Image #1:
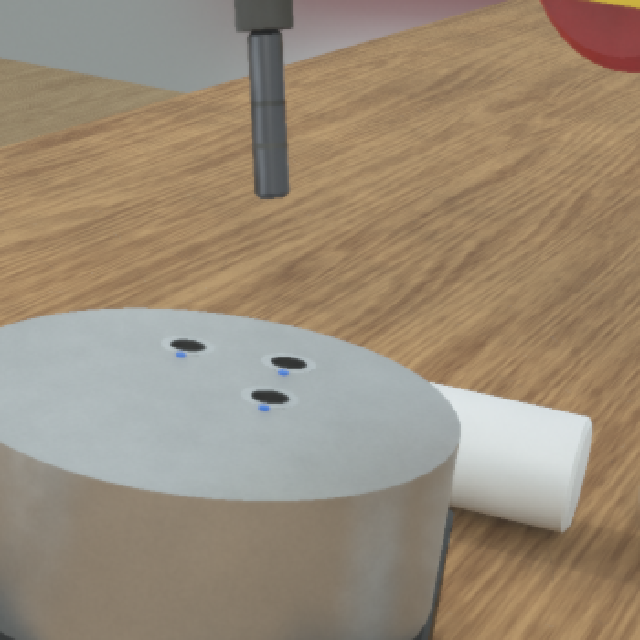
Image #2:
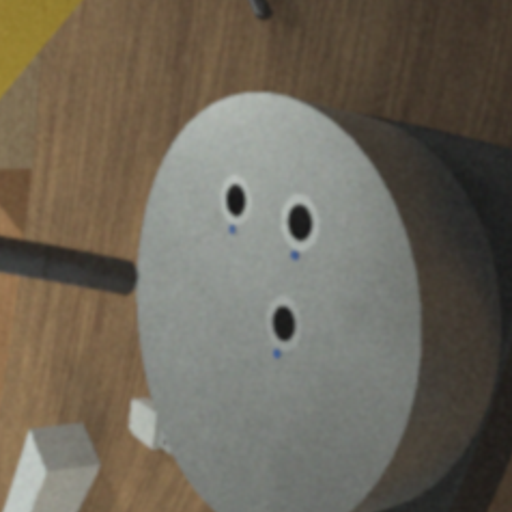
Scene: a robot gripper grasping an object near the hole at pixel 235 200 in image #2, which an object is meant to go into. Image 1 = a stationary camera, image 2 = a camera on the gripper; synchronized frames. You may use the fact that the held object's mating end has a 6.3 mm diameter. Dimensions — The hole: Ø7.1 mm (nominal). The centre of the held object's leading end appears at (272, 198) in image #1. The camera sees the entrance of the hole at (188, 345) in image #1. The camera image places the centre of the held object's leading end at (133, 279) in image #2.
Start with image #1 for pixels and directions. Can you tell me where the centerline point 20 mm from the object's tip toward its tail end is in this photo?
(267, 86)
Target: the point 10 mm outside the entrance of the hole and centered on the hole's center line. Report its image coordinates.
(193, 297)
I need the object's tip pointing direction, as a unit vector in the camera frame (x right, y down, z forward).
[0.06, 0.99, 0.15]
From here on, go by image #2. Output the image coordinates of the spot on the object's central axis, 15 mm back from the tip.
(53, 263)
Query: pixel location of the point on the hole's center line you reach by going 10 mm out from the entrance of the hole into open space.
(200, 198)
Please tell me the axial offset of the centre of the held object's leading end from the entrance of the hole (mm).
35.1
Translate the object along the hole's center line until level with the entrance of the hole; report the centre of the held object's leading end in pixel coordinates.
(273, 276)
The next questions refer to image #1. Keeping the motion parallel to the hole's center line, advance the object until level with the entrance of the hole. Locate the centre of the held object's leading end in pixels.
(250, 378)
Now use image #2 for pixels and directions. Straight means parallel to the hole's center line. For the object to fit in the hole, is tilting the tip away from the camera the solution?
Yes
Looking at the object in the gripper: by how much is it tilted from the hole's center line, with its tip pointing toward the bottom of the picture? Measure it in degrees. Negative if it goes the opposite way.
12
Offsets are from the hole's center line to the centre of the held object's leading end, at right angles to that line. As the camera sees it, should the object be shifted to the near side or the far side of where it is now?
the far side
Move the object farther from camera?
Yes
